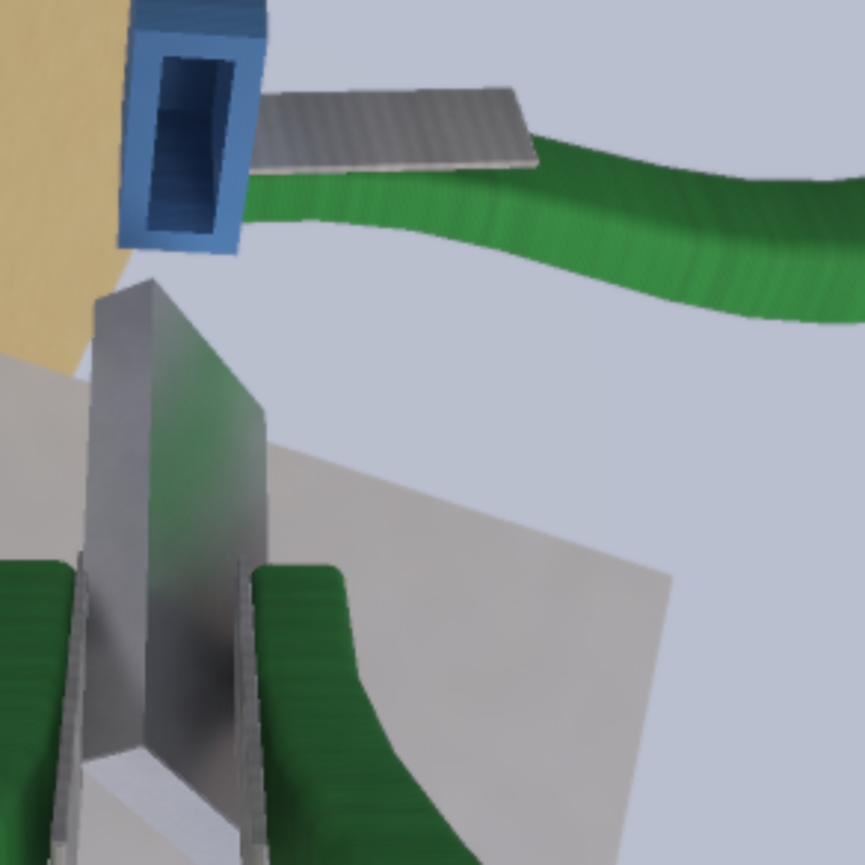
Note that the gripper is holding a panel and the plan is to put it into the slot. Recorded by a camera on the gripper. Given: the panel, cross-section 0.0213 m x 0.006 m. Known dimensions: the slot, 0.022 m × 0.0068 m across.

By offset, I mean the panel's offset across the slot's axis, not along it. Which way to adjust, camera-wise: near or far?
Near.
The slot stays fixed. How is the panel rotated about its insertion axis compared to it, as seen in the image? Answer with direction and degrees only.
counterclockwise 34 degrees
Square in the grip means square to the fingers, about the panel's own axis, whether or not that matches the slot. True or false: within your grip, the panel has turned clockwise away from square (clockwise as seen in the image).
False
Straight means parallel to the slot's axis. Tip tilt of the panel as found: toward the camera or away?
As found, the tip is tilted 3° toward the camera.
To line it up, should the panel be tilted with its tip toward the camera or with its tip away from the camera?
Tilt it 3° with its tip away from the camera.
